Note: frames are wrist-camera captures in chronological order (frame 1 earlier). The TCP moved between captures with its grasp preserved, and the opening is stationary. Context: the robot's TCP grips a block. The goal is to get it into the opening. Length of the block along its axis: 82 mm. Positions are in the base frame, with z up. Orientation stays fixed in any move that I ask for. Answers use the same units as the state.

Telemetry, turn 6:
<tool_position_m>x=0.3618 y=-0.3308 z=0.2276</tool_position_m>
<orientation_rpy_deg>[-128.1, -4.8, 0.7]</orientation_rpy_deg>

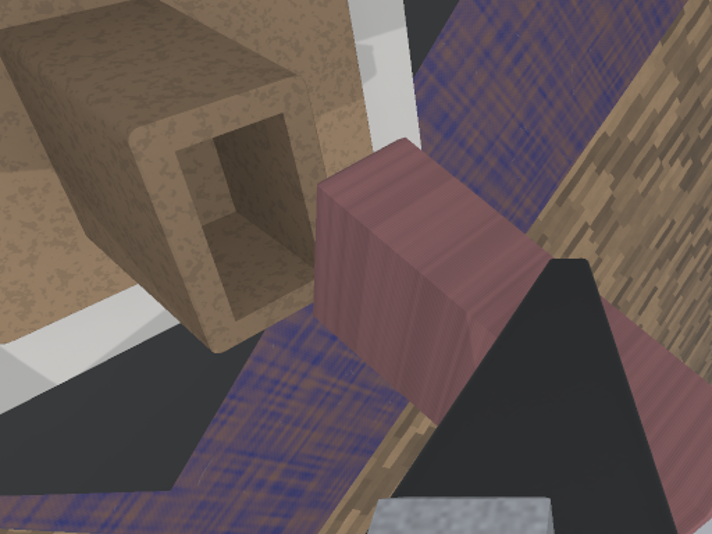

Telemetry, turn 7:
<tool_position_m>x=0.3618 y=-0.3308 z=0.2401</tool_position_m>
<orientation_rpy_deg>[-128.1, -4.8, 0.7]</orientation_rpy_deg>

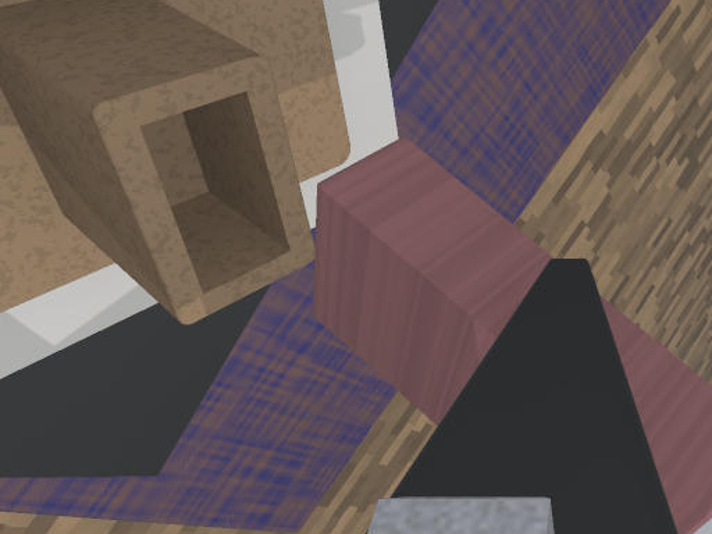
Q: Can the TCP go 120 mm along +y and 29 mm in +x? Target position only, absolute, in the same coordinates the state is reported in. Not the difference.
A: x=0.3908 y=-0.2108 z=0.2401
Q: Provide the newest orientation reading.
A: [-128.1, -4.8, 0.7]
